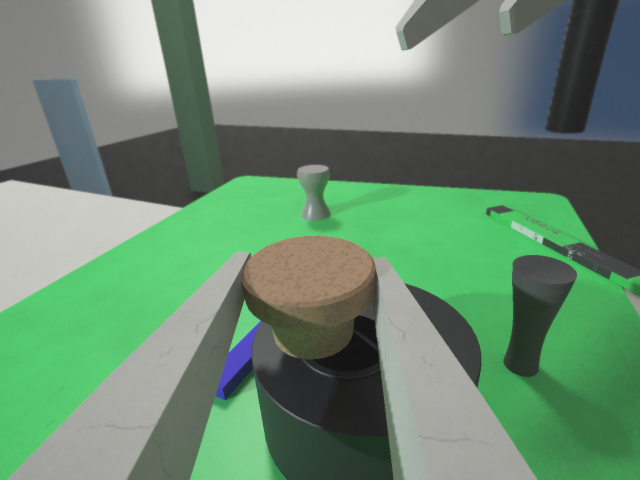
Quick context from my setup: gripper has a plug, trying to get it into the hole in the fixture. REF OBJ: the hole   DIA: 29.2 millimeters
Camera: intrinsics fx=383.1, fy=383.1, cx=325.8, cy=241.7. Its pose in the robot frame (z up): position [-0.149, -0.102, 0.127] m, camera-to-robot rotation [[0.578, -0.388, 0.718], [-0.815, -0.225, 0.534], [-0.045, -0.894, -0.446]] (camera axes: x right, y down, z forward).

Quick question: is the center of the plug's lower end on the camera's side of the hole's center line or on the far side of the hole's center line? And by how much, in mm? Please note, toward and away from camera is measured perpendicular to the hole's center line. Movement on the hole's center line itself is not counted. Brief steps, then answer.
Leading end at (313, 330), hole at (346, 340)
Gap along the axis ≈ 6.6 mm
Pushed straight in, it lands at (314, 346)
Its miss has a component of 4.4 px towards the camera
Scale that way ≈ 1.99 px/mm
Offset = 4.4 / 1.99 = 2.2 mm
Final answer: Camera's side, 2.2 mm

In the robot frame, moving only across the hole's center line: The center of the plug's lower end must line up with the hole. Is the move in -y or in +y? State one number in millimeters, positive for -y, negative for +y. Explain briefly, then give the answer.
Move right ≈ 11.1 mm, along [0.60, -0.80, 0.00]
Move away from the camera ≈ 2.2 mm, along [0.80, 0.60, 0.00]
y: 11.1 × -0.8 + 2.2 × 0.6 = -7.6 mm
Final answer: 7.6

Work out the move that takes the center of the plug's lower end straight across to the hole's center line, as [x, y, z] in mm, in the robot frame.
[8.4, -7.6, 0.0]

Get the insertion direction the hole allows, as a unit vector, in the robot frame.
[0.00, 0.00, -1.00]

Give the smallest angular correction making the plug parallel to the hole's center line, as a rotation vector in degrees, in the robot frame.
[0, 1, 0]

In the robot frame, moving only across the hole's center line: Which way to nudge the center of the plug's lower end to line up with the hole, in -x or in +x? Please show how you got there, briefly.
Move right ≈ 11.1 mm, along [0.60, -0.80, 0.00]
Move away from the camera ≈ 2.2 mm, along [0.80, 0.60, 0.00]
x: 11.1 × 0.6 + 2.2 × 0.8 = 8.4 mm
Final answer: +x

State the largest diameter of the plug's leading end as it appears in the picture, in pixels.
79 px

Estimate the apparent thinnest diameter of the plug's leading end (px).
52 px

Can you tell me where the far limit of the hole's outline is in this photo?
(344, 314)

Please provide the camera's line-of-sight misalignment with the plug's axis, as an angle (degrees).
50°

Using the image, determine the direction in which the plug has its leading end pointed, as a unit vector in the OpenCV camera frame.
[0.05, 0.89, 0.46]
